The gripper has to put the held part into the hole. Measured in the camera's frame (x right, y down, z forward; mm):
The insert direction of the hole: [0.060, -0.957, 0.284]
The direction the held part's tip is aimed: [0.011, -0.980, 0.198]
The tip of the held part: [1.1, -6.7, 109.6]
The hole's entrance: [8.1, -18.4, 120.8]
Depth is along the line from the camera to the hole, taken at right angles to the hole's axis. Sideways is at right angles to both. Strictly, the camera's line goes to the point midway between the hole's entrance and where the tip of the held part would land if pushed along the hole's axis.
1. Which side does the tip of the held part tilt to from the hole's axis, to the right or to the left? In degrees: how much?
Left, 3°
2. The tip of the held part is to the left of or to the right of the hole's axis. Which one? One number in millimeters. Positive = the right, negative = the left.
-6.0
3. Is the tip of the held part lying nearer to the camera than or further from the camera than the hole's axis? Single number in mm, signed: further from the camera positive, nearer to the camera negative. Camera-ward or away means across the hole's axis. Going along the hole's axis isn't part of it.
-7.4
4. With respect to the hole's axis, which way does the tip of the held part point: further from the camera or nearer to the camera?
Nearer
